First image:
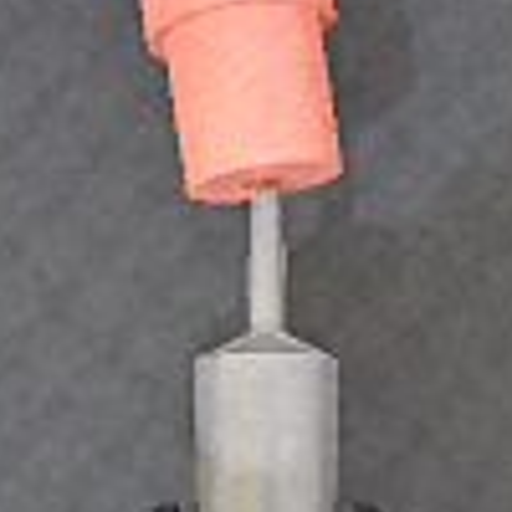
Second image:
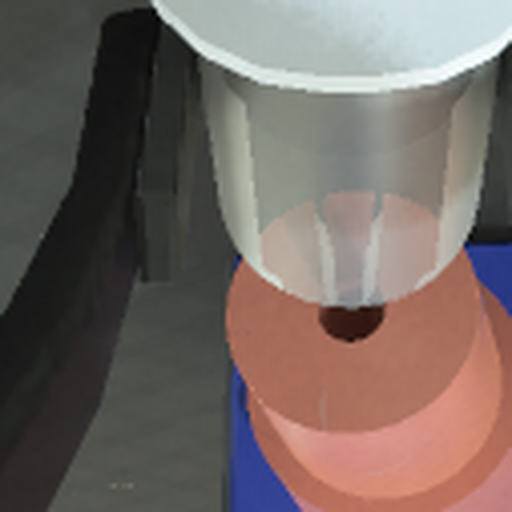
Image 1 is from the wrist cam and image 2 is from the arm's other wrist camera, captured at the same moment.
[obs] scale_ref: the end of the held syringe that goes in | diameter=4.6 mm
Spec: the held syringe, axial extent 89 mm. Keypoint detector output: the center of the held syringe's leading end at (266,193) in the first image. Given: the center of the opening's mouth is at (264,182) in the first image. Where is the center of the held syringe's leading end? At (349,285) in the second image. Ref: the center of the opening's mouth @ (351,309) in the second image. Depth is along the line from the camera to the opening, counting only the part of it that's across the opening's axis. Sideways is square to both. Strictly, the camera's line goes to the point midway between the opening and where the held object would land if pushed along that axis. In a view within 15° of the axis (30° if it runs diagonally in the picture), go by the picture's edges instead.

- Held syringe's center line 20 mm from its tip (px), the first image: (266,357)
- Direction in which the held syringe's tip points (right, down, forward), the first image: [0.00, -1.00, 0.02]
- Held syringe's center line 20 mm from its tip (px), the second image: (349,184)
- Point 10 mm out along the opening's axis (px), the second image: (329,261)
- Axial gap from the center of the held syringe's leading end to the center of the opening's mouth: 1.1 mm
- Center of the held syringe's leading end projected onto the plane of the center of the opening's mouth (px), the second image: (351,290)
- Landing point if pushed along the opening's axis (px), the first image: (265,184)

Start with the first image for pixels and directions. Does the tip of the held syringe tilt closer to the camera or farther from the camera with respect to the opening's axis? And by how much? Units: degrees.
1° farther

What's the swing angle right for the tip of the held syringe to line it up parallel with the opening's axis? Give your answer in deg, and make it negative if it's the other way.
-9

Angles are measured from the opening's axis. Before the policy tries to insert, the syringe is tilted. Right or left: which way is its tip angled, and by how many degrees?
Right, 9 degrees

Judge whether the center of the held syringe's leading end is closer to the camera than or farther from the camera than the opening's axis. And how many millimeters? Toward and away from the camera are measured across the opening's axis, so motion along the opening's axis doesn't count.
1.5 mm farther

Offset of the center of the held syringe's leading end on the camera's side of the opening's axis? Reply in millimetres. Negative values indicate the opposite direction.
-1.5
